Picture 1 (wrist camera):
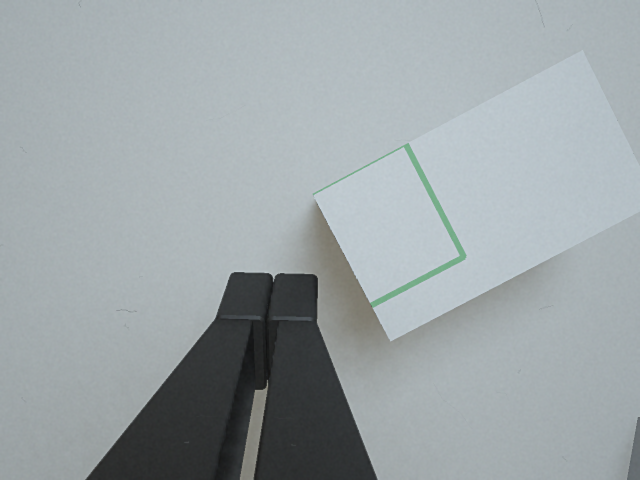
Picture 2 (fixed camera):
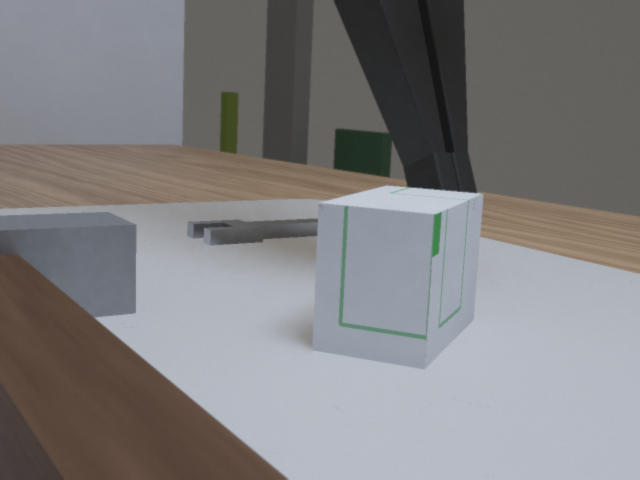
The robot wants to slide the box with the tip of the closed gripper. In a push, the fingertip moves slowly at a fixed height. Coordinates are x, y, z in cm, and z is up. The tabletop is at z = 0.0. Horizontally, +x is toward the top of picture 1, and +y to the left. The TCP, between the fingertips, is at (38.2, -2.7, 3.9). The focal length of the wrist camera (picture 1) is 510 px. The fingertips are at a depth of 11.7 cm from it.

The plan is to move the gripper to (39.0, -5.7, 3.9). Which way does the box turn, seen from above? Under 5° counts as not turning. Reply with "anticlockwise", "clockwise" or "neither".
anticlockwise

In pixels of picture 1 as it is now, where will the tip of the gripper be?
(404, 273)

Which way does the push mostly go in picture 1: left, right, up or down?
right

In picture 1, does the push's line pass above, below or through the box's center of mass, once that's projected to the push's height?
Below it

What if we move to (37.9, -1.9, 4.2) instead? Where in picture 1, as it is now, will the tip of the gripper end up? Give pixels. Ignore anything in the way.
(237, 324)

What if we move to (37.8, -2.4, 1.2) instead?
(271, 304)
